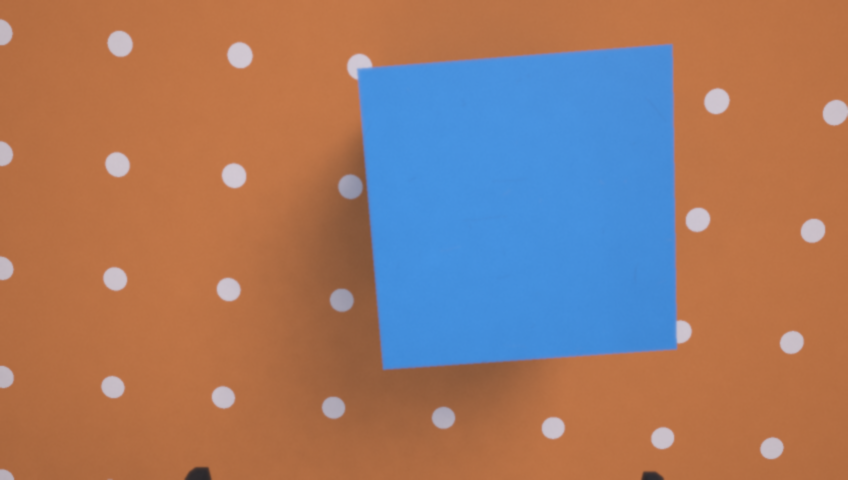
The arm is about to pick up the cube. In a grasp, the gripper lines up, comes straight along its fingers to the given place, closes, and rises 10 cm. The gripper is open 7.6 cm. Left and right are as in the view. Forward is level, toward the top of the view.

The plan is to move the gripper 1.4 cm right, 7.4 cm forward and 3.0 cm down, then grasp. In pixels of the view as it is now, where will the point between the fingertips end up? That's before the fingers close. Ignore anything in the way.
(492, 71)

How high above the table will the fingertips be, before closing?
3.0 cm

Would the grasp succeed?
Yes.

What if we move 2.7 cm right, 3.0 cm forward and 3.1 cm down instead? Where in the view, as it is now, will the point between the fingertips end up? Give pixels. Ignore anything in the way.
(547, 275)

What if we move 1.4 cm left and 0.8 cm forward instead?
(344, 435)
